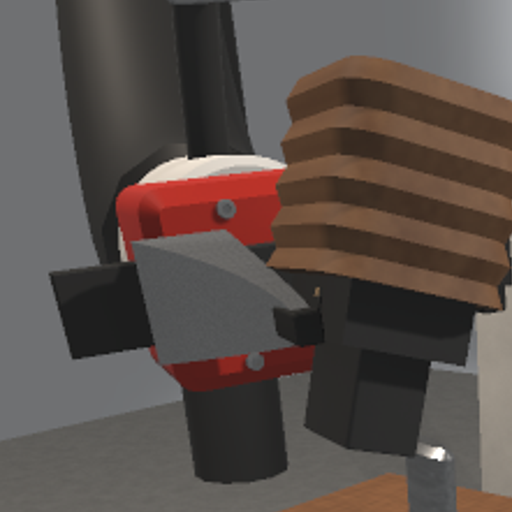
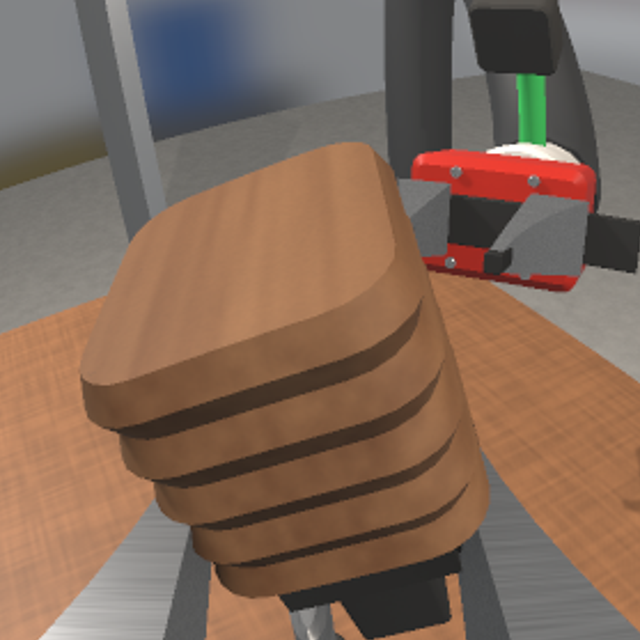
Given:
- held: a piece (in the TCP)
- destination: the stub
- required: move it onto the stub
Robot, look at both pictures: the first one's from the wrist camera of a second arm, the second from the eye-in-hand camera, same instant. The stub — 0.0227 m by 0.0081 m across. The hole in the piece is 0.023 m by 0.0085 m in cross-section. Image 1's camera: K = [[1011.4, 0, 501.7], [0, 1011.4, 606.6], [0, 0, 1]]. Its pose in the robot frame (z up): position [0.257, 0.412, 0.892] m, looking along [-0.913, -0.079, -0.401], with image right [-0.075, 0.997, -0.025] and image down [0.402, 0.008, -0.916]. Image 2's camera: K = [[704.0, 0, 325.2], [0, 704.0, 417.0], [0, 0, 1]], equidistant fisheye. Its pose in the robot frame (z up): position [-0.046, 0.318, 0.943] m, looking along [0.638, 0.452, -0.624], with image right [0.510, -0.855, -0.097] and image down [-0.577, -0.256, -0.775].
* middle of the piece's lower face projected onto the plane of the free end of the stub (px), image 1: (358, 454)
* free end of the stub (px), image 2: (306, 590)
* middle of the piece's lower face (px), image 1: (357, 441)
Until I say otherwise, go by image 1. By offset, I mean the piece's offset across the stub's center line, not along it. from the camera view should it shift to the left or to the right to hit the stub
to the right
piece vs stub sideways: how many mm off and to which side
16.7 mm, left
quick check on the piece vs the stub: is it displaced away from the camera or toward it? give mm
toward the camera, 8.9 mm
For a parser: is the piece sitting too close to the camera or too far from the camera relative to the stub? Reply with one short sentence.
It is too close to the camera.
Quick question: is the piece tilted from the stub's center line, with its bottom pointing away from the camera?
no
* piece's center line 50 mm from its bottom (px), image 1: (391, 215)
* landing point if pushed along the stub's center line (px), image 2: (400, 573)
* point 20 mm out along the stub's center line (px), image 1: (423, 357)
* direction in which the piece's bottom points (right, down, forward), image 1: [-0.18, 0.95, 0.24]
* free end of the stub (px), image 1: (428, 441)
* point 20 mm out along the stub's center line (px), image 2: (293, 522)
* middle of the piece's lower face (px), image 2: (400, 564)
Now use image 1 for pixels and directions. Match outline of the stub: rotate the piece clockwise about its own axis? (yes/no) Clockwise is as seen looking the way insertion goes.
no
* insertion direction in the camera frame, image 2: [0.10, 0.78, 0.62]
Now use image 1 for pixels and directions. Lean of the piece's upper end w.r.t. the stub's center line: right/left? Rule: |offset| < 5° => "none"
right
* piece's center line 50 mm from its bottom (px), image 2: (305, 376)
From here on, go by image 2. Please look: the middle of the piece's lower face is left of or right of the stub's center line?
right
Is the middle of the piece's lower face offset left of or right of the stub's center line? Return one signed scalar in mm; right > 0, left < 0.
18.9
